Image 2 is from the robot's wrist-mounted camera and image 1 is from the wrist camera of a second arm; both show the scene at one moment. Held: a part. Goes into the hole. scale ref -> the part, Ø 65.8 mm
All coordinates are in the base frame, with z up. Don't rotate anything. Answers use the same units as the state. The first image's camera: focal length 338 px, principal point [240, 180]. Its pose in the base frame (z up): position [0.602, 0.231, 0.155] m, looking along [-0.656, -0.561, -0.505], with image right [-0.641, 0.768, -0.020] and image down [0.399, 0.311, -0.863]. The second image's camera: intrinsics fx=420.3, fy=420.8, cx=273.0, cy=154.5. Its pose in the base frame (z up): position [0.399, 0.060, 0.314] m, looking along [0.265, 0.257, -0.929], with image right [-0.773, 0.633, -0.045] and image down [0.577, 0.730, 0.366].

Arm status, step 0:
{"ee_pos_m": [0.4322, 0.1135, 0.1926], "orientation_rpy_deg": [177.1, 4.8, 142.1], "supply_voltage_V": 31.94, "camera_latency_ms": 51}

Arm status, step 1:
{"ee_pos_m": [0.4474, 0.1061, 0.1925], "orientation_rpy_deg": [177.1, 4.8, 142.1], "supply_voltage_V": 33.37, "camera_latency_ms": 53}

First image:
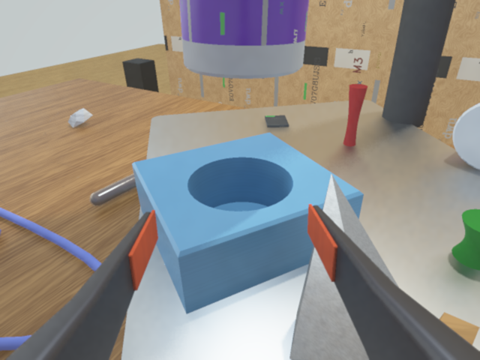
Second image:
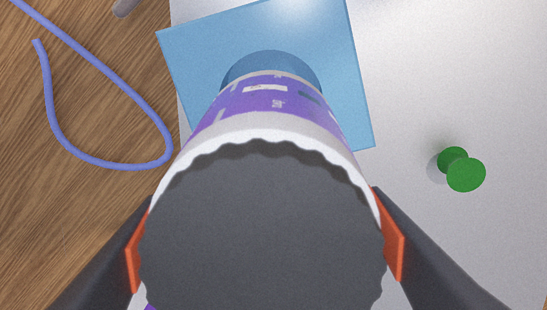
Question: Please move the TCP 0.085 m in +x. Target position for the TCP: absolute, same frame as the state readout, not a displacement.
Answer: [0.5324, 0.1061, 0.1925]
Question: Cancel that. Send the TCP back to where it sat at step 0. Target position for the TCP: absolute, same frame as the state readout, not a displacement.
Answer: [0.4322, 0.1135, 0.1926]
